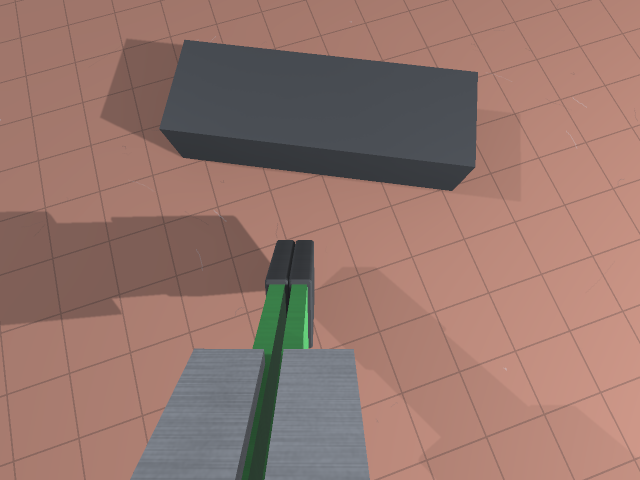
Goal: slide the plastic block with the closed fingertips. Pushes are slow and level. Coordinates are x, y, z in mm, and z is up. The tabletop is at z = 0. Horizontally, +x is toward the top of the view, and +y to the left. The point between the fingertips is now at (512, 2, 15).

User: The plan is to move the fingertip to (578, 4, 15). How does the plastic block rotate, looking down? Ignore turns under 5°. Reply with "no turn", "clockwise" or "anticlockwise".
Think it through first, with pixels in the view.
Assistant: The push goes from (296, 270) to (292, 122).
In the view, it goes mostly up.
The center of mass is at (321, 117).
The push's line passes left of the center of mass.
Pushing up, left of the center of mass, turns it clockwise.
Answer: clockwise

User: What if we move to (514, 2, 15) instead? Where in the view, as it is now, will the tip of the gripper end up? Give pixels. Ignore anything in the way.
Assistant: (296, 265)

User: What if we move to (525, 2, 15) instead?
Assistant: (296, 237)
